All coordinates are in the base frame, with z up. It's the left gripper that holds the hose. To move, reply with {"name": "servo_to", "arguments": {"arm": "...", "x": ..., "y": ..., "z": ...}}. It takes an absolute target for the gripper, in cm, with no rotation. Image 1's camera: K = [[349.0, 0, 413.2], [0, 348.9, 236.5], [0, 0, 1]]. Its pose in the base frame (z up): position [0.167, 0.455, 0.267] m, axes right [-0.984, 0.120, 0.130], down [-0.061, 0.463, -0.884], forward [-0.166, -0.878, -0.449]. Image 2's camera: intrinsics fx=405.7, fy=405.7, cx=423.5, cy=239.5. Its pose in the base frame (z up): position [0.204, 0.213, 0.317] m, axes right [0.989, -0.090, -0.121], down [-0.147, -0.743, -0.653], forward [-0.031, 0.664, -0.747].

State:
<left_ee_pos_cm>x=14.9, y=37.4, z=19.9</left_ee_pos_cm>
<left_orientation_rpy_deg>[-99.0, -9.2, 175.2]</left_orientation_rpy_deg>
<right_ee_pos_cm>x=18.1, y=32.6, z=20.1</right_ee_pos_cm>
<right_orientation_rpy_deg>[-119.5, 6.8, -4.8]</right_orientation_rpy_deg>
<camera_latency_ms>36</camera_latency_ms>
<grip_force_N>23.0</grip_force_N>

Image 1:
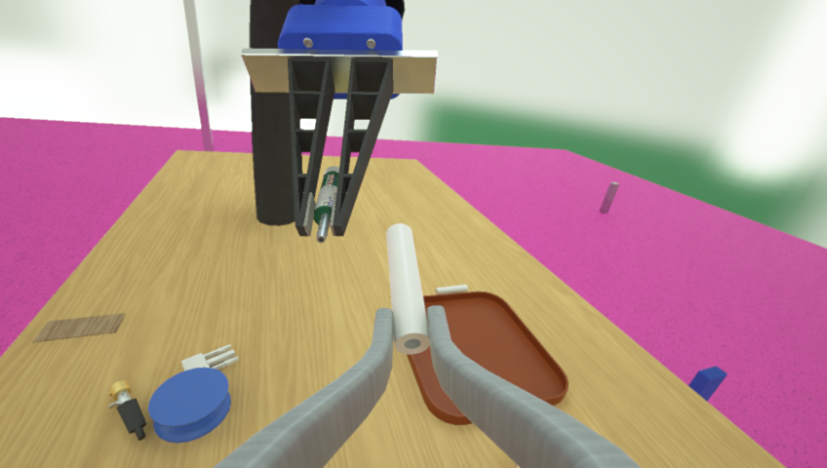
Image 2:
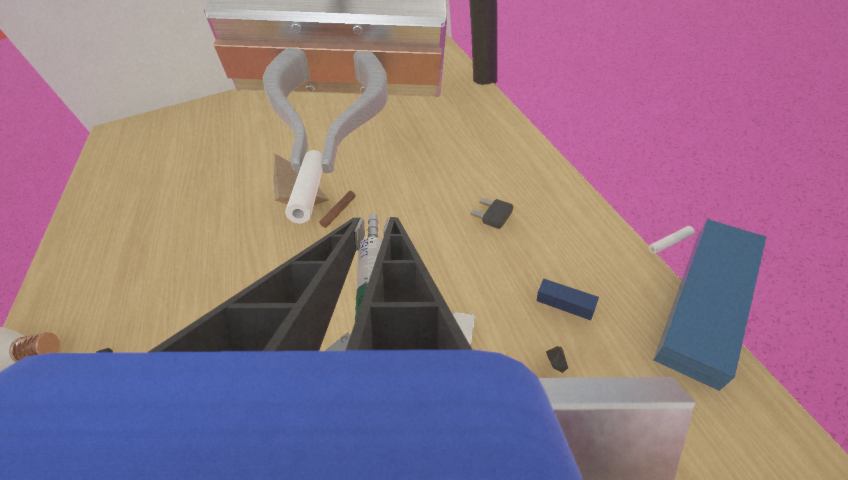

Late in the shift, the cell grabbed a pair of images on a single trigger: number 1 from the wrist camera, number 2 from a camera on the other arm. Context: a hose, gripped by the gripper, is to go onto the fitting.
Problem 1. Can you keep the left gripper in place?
{"name": "servo_to", "arguments": {"arm": "left", "x": 14.9, "y": 37.4, "z": 19.9}}
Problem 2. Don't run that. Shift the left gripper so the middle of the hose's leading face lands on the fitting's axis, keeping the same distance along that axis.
{"name": "servo_to", "arguments": {"arm": "left", "x": 17.9, "y": 37.4, "z": 19.3}}
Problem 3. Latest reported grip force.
23.0 N
